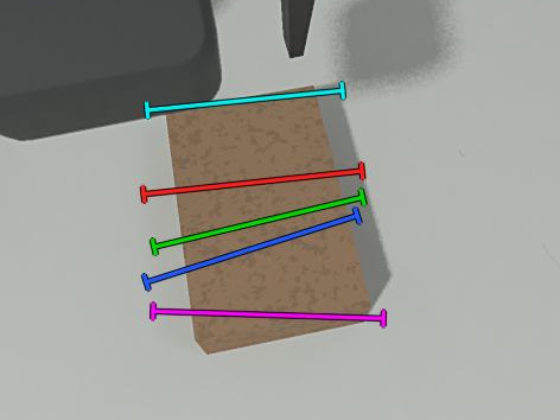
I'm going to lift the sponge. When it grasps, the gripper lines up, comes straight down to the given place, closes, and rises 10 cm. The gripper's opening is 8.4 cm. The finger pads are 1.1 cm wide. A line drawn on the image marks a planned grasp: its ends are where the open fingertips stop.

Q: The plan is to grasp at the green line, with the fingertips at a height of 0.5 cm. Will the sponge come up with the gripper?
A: Yes.
